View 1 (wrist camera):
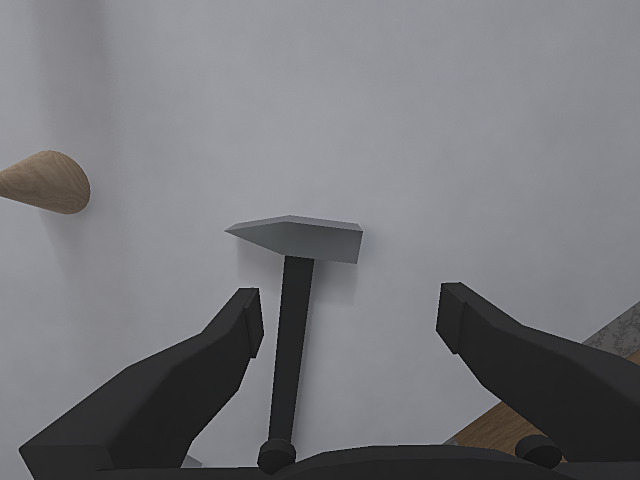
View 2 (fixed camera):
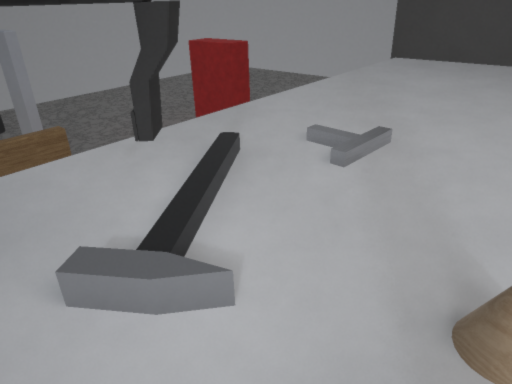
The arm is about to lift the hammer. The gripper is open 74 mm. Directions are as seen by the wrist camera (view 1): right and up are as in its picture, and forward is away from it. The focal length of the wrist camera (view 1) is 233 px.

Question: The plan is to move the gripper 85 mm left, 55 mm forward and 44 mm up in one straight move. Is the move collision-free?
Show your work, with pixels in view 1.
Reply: Path of the gripper's tip: (349, 309) to (209, 217)
Height above the table: 97 mm to 32 mm
Nothing is in the way.
Answer: Yes
